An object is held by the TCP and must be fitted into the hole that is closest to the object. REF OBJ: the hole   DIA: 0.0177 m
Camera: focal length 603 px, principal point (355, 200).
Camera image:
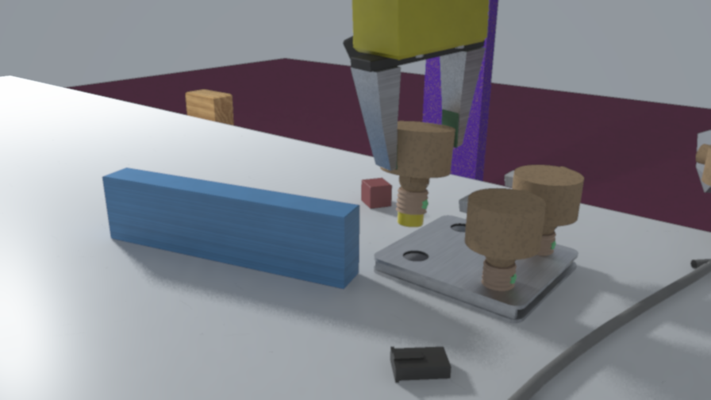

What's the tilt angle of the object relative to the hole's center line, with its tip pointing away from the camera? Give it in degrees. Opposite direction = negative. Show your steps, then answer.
If it were straight, the object would be seen about 68° from end-on
It's seen about 73° from end-on
Its top leans 73 - 68 = 5° further from the camera, so its tip points nearer to the camera
Answer: -5
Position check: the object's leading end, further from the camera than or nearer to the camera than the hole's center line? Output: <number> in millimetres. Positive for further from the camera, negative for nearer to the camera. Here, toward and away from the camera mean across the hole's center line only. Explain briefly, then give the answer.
Tip at (410, 223), hole at (415, 255)
Gap along the axis ≈ 26.4 mm
Pushed straight in, it lands at (408, 260)
Its miss has a component of 5.0 px nearer to the camera
Scale that way ≈ 0.65 px/mm
Offset = 5.0 / 0.65 = 7.7 mm
Answer: -7.7
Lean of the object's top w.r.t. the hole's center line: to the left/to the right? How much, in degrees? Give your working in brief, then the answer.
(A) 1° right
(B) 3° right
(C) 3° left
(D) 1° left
Tip at (410, 223)
50 mm back along its center line: (417, 147)
If it were straight, that would be at (413, 149)
The difference has a component of 3.5 px to the right
At about 1.61 px/mm, that's 3.5 / 1.61 = 2.2 mm
Its top leans asin(2.2 / 50) = 3° that way, so its tip points to the left
Answer: B
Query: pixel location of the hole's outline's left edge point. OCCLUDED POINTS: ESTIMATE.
(402, 255)
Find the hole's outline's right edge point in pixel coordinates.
(428, 256)
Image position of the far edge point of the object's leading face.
(410, 220)
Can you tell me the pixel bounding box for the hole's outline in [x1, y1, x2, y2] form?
[402, 250, 428, 261]
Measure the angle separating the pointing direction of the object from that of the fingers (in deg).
11
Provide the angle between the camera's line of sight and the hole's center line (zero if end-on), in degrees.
65
